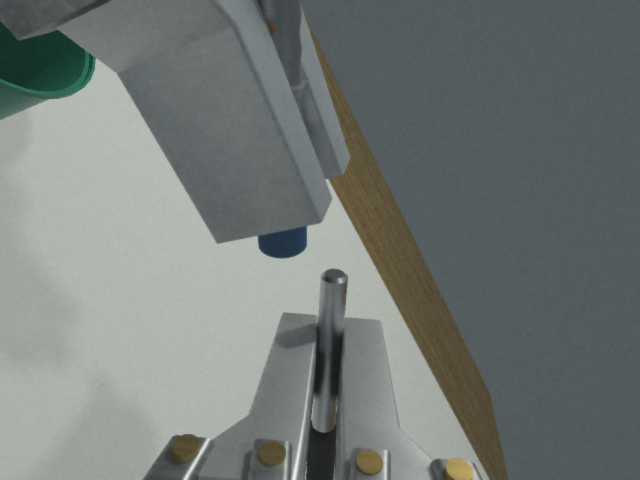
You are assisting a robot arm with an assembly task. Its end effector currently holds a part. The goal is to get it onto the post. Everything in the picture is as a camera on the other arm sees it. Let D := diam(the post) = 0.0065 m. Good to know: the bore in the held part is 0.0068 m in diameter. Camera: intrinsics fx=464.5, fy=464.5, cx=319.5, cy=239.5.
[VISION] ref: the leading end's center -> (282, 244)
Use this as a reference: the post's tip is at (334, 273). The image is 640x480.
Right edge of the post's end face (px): (344, 273)
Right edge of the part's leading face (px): (307, 245)
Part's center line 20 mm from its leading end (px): (279, 162)
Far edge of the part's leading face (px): (284, 231)
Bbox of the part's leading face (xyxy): [258, 231, 307, 259]
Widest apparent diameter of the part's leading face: 48 px
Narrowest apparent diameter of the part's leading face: 27 px
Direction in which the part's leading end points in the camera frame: [-0.01, 0.83, 0.56]
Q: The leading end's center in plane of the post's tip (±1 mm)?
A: No
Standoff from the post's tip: 8 mm
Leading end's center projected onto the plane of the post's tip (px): (282, 274)
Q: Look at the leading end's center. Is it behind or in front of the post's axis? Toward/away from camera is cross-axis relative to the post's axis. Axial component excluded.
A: In front
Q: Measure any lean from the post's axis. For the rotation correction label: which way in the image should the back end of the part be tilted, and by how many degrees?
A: Right, 2°
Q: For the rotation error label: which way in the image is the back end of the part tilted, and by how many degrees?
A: Left, 2°
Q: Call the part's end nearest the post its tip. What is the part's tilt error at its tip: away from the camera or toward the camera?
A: The tip is off by 9° away from the camera.
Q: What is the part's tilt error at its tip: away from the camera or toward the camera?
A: The tip is off by 9° away from the camera.
